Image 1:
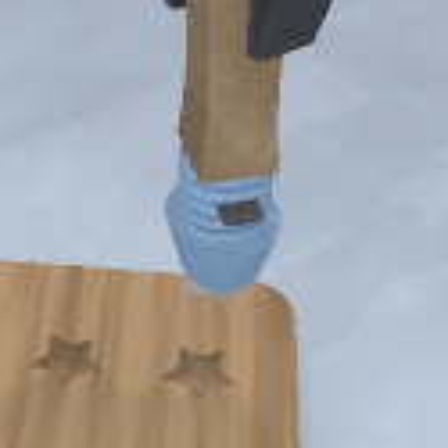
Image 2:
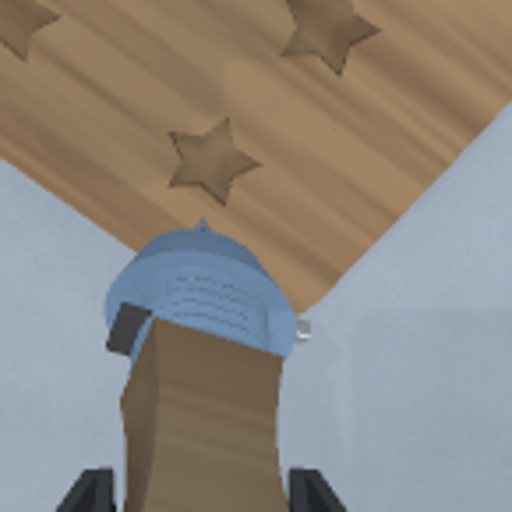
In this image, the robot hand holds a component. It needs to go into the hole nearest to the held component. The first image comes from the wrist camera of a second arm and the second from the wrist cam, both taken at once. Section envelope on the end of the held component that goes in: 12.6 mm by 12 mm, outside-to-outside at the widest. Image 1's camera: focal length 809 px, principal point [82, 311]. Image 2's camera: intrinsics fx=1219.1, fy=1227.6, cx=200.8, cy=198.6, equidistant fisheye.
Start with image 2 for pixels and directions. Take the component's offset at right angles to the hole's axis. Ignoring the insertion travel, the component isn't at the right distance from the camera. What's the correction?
Bring it closer to the camera.
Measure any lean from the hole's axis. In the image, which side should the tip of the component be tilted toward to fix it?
Right
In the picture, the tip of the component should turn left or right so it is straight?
right
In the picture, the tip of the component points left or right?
left
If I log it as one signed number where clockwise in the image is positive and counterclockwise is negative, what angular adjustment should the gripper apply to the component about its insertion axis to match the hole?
17.3°
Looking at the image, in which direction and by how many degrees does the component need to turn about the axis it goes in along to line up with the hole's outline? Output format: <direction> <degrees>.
clockwise 17.3
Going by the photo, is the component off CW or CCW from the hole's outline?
It's off 17.3° CCW.
